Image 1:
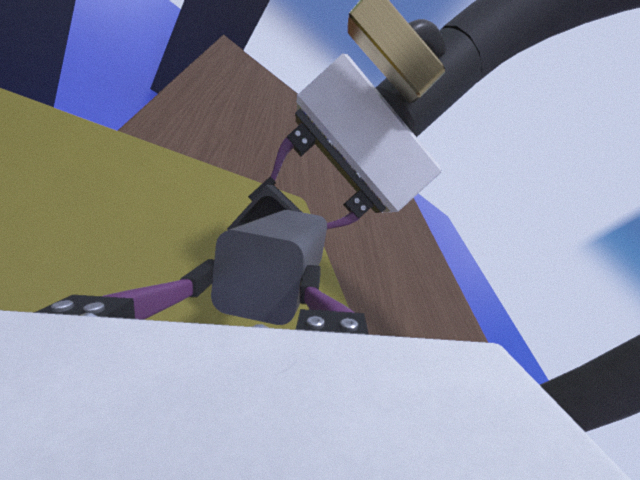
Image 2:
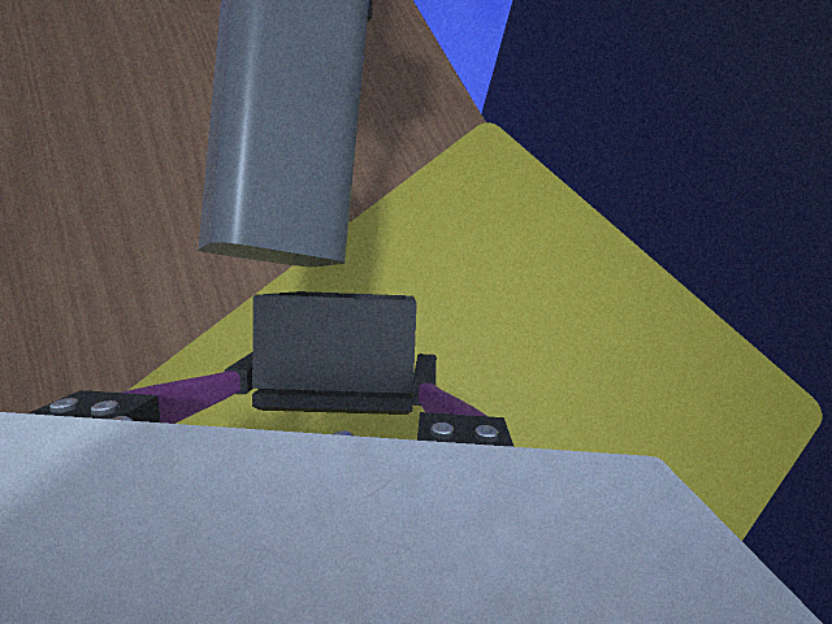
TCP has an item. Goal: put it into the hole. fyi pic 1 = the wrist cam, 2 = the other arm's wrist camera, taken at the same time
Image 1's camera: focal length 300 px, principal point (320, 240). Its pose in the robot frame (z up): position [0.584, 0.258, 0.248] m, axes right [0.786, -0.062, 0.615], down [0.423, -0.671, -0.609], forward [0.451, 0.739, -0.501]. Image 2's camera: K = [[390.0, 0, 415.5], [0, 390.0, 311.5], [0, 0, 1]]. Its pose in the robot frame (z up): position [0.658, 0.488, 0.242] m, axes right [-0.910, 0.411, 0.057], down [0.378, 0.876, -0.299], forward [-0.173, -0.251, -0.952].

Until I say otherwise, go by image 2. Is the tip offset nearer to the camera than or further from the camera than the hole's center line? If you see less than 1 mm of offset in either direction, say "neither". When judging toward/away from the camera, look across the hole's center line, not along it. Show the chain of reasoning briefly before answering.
Image 2: tip at (271, 256), hole at (347, 295)
Image 1: tip at (299, 237), hole at (268, 228)
Let g be the gap along the axis, d the offset away from image 2's camera, and s the offset to the right in image 2
s ≈ -24.4 mm
In image 2 it looks 11.2 mm out along the axis: 1.0 g + 0.04 d = 11.2
In image 1 it looks -15.0 mm out along the axis: 0.24 g + 0.86 d + 0.45 s = -15.0
Solving: g = 11.5 mm, d = -7.9 mm
So: nearer
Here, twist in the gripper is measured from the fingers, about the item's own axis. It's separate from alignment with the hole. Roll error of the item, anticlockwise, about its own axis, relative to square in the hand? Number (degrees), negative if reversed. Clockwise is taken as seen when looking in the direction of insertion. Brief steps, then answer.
Across its tip, its midline runs from (203, 246) to (328, 265)
Square in the fingers, that would run from (205, 245) to (325, 265)
So it's rolled about 7° clockwise
So: -7
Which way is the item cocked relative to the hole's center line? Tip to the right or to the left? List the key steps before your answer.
Tip at (271, 256)
50 mm back along its center line: (286, 97)
If it were straight, that would be at (273, 90)
The difference has a component of 11.8 px to the right
At about 3.48 px/mm, that's 11.8 / 3.48 = 3.4 mm
Its tail end leans asin(3.4 / 50) = 4° that way, so its tip points to the left
So: left
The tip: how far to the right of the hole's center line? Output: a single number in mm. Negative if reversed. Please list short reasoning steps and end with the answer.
Tip at (271, 256), hole at (347, 295)
Gap along the axis ≈ 11.6 mm
Pushed straight in, it lands at (271, 293)
Its miss has a component of 76.3 px to the left
Scale that way ≈ 3.12 px/mm
Offset = 76.3 / 3.12 = 24.5 mm
So: -24.5
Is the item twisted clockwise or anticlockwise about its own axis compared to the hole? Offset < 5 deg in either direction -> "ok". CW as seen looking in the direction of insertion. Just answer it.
anticlockwise
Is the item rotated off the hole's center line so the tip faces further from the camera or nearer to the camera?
nearer
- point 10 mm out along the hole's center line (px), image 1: (266, 230)
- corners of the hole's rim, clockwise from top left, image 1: (266, 190), (305, 227), (270, 264), (232, 228)
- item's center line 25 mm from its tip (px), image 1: (292, 244)
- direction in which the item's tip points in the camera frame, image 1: [0.12, -0.18, 0.98]
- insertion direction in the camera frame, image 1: [0.03, -0.17, 0.99]
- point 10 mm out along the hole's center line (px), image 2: (348, 266)
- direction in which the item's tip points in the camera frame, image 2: [-0.09, 1.00, 0.00]
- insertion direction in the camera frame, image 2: [-0.04, 1.00, 0.07]
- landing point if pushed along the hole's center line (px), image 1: (301, 235)
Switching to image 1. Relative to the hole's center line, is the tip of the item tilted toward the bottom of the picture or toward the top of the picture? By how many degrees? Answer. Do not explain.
up, 1 deg
